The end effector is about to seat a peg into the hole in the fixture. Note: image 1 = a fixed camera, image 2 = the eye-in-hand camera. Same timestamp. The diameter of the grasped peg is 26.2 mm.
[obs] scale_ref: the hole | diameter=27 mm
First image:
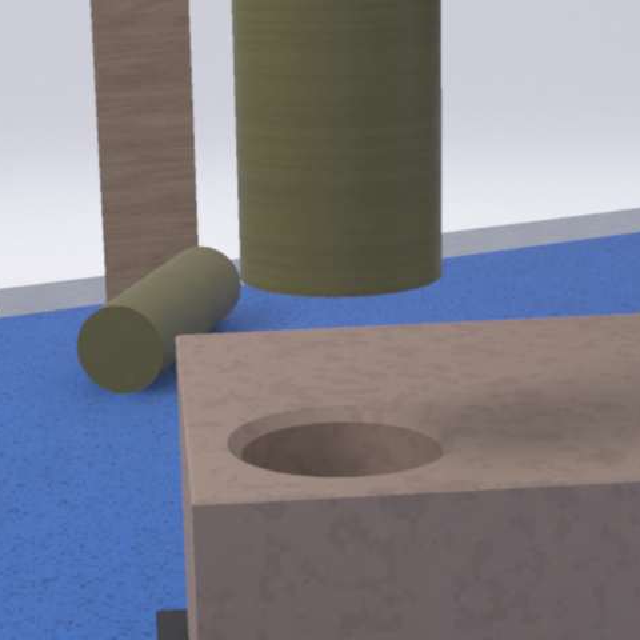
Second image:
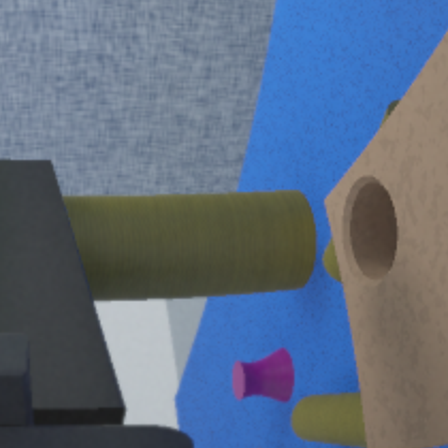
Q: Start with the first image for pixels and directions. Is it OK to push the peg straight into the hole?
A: Yes. It's lined up and straight, so push it straight in.
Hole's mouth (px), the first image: (341, 439)
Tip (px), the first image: (340, 274)
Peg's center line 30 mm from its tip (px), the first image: (336, 41)
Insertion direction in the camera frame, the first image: [0.03, 0.97, 0.24]
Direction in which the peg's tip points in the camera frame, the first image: [0.03, 0.97, 0.24]
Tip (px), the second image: (295, 239)
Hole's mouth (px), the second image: (367, 231)
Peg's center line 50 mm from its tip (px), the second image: (104, 248)
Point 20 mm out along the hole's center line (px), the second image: (303, 237)
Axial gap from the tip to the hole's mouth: 22 mm
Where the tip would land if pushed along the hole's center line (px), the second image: (367, 232)
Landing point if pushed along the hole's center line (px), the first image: (343, 439)
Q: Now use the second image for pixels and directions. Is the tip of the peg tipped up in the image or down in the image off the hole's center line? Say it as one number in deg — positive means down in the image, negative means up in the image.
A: -0.1
